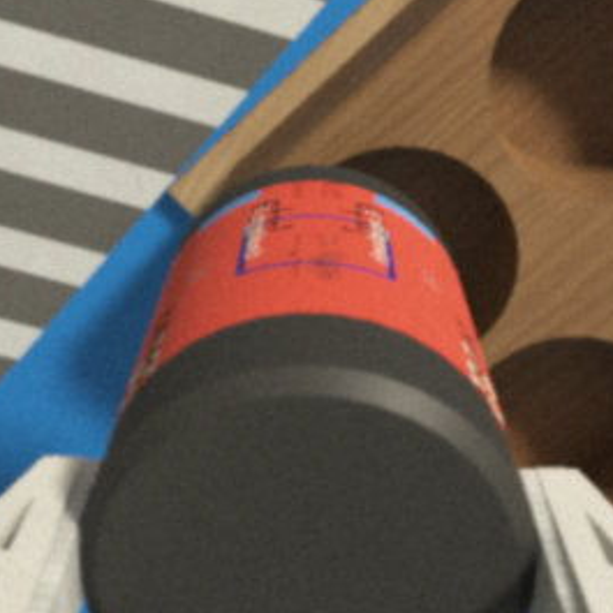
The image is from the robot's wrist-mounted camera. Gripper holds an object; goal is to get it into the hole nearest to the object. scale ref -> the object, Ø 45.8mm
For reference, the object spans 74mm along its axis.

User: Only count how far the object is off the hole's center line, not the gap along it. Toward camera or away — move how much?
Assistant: 9.6 mm away from the camera.
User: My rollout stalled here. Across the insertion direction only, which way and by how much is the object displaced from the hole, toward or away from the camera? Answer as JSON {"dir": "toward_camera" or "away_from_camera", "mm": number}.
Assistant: {"dir": "toward_camera", "mm": 9.6}
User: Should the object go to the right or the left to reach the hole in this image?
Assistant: The right
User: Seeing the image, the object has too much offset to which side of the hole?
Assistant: The left
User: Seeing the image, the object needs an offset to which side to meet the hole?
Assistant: The right
